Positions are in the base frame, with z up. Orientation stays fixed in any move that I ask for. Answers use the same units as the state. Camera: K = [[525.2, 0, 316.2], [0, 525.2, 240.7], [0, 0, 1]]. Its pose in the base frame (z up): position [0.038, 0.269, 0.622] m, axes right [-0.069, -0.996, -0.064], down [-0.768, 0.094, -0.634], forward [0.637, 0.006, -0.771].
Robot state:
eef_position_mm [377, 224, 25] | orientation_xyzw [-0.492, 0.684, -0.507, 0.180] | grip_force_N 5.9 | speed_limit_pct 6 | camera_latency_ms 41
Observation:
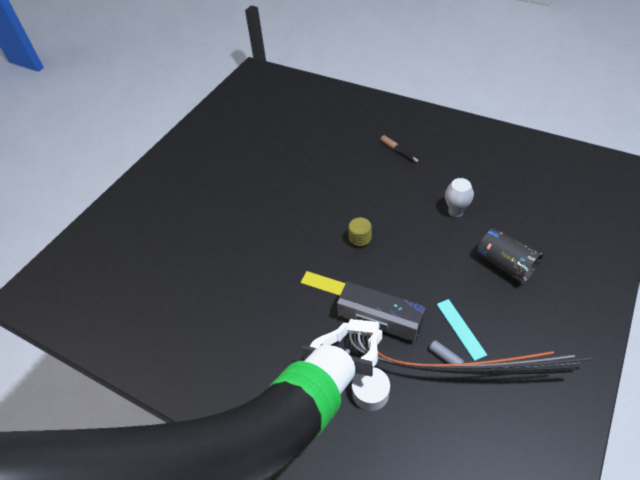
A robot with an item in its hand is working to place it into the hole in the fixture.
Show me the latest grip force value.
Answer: 5.9 N
